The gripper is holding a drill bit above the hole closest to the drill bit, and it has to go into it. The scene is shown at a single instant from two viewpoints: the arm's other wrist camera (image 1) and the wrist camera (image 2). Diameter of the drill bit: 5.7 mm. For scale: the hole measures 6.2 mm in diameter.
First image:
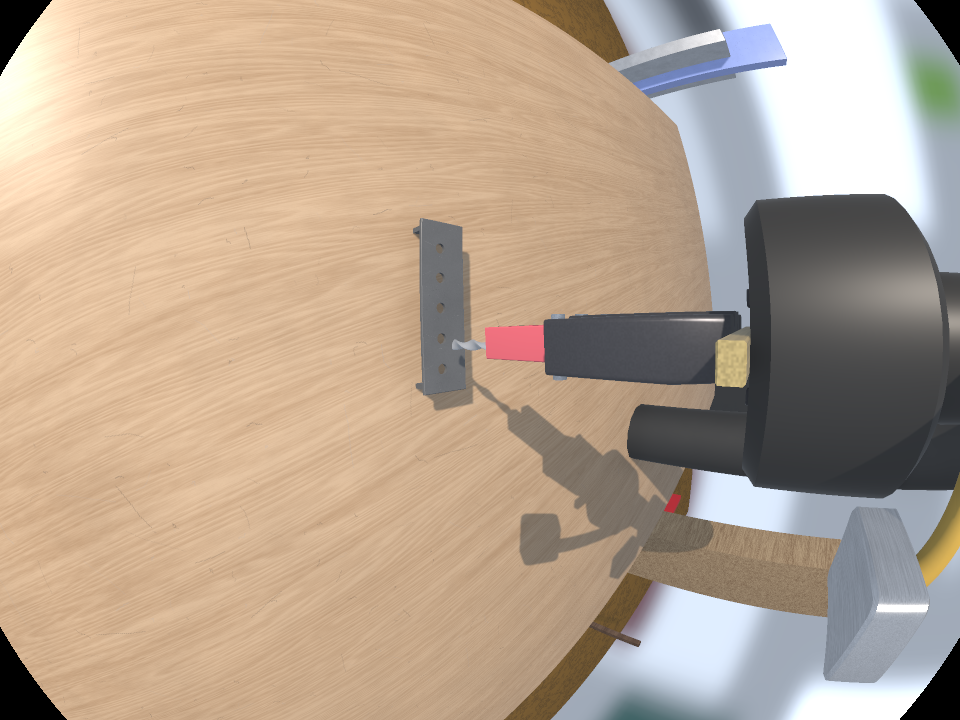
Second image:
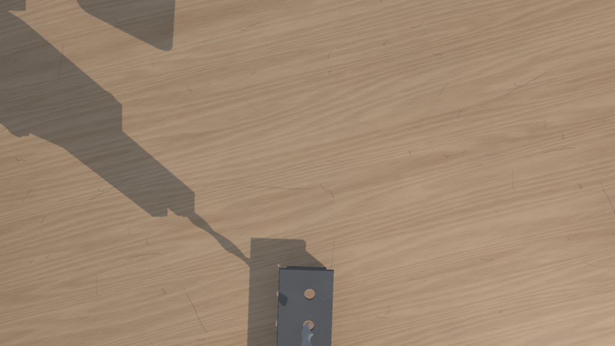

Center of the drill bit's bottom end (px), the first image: (453, 344)
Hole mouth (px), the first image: (441, 338)
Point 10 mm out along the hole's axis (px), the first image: (452, 338)
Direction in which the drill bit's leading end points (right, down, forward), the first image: [-0.69, -0.02, 0.73]
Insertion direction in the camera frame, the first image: [-0.69, -0.02, 0.73]
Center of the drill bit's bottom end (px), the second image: (307, 327)
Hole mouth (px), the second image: (308, 325)
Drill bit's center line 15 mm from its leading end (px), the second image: (307, 340)
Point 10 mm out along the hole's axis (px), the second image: (308, 333)
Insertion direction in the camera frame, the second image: [0.00, 0.00, 1.00]
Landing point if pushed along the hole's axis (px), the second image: (307, 319)
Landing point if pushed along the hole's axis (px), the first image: (442, 344)
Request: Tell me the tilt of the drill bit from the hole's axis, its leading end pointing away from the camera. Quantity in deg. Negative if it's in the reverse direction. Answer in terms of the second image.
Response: 0
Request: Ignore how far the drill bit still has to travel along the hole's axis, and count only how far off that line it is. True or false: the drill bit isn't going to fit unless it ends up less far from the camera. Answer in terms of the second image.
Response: False
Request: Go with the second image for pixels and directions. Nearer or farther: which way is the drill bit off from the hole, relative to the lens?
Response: Nearer
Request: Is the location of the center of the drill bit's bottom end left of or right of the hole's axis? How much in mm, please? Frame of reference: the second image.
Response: Left, 0.5 mm
